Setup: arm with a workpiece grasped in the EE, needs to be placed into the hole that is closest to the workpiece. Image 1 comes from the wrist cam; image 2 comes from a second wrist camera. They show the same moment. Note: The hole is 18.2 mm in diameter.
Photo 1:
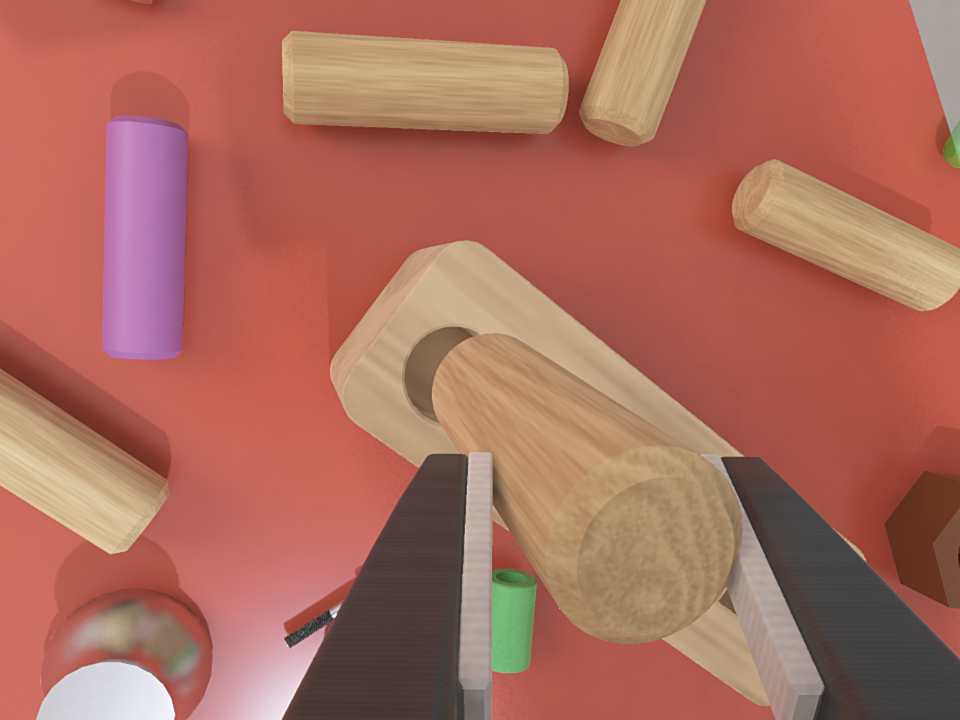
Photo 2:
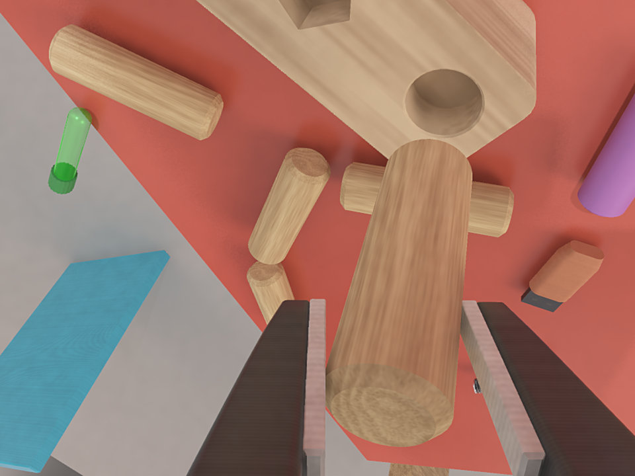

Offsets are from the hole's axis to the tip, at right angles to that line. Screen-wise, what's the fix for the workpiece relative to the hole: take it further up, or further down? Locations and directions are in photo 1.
Take it further down on the screen.

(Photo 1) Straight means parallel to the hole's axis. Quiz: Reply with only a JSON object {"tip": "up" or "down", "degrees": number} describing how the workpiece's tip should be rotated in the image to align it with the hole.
{"tip": "down", "degrees": 6}
